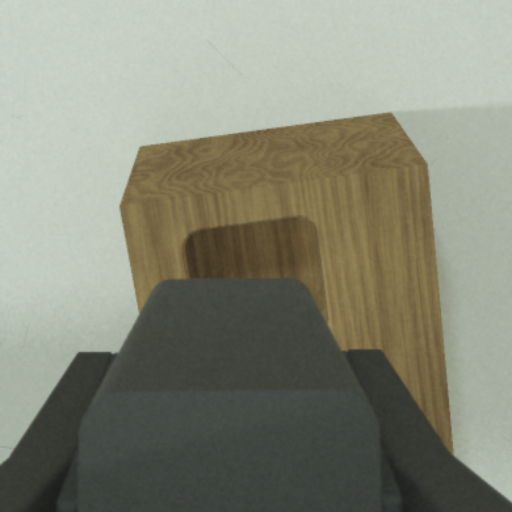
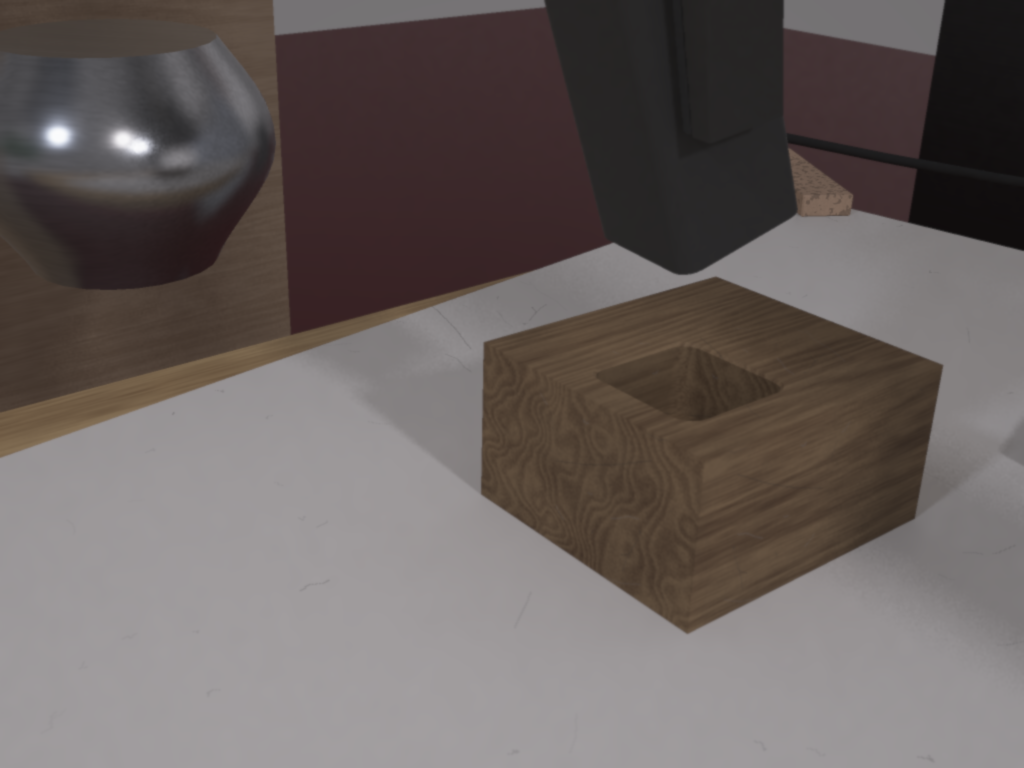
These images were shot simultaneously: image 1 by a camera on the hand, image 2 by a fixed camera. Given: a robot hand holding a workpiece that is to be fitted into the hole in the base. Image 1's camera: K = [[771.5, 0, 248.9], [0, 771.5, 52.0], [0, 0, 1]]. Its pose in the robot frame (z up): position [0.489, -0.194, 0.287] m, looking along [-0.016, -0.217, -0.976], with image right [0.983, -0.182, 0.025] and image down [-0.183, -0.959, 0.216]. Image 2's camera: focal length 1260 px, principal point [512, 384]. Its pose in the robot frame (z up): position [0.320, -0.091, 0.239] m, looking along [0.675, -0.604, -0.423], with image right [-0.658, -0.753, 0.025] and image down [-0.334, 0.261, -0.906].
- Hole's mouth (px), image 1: [257, 286]
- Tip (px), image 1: [230, 362]
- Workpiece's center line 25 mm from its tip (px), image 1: [230, 410]
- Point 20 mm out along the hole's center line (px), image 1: [261, 336]
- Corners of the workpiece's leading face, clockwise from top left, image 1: [148, 278], [311, 277], [313, 448], [146, 450]
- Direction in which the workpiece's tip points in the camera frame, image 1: [-0.02, 0.12, 0.99]
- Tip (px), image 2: [698, 221]
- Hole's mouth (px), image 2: [687, 378]
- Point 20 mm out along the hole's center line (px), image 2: [696, 291]
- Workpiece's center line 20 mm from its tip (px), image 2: [679, 129]
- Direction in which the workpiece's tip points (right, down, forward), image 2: [0.26, 0.79, 0.55]
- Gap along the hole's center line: 38 mm
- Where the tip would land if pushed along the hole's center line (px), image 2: [682, 395]
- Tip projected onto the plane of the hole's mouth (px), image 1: [230, 261]

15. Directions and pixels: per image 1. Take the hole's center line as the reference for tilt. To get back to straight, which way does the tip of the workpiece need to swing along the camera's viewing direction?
Toward the camera

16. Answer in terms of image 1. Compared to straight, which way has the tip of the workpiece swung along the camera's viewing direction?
Away from the camera

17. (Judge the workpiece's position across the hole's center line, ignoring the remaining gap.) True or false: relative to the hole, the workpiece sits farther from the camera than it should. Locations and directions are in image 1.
False

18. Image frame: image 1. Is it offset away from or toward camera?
Toward

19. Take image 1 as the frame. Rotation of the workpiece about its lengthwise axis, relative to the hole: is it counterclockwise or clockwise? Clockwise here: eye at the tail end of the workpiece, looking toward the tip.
Clockwise

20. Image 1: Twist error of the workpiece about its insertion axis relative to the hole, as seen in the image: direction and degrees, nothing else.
clockwise 8°

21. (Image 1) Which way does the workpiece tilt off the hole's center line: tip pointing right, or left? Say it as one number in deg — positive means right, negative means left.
-1

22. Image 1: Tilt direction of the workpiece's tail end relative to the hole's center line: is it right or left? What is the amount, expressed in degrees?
1° right

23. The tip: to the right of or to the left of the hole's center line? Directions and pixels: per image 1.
Left

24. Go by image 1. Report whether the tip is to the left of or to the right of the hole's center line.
Left
